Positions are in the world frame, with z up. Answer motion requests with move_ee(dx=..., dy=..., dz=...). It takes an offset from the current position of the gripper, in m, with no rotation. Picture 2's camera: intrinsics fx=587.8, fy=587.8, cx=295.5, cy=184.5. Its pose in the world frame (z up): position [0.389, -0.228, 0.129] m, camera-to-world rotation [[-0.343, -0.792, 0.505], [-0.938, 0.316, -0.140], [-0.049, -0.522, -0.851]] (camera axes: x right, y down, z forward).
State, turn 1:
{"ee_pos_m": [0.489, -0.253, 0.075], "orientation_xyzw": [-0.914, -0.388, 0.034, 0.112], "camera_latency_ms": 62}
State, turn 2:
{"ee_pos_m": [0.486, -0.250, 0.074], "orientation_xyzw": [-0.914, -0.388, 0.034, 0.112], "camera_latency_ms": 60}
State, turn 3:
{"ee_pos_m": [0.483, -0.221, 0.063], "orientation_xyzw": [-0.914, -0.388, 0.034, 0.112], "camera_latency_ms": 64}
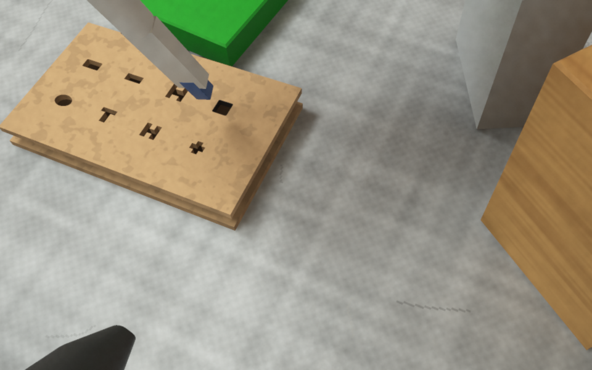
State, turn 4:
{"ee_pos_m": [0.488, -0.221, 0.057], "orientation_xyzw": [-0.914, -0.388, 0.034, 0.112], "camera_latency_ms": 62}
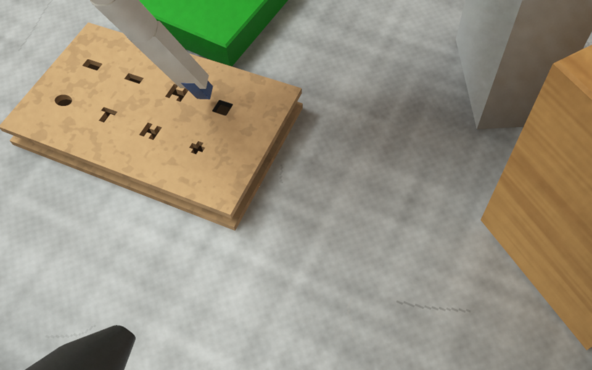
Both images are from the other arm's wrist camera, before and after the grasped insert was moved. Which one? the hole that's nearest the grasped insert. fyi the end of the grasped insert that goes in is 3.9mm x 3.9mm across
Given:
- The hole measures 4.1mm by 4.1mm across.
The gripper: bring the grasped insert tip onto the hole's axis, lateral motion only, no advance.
move_ee(dx=-0.003, dy=-0.003, dz=0.000)
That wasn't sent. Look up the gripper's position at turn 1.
[0.489, -0.253, 0.075]
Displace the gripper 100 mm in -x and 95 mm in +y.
move_ee(dx=-0.100, dy=0.095, dz=0.000)
